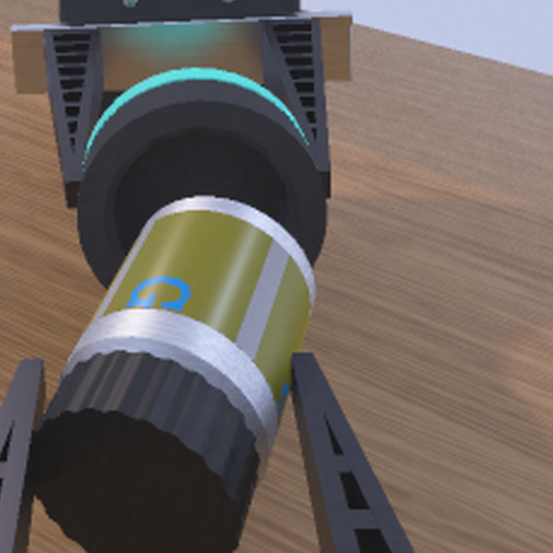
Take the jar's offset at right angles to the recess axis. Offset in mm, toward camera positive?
1.7 mm
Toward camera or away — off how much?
1.7 mm toward the camera.
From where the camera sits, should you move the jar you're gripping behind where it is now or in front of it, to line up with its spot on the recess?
Behind
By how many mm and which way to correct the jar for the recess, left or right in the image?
3.6 mm left
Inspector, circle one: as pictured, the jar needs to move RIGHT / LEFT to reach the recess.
Left
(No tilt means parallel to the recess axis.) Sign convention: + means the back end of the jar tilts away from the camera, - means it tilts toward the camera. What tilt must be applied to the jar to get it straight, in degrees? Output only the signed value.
-7.4
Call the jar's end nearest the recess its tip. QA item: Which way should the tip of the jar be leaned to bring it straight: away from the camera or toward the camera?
The tip should be leaned 7.4° away from the camera.
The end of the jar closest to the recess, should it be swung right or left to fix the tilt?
It should be swung left.
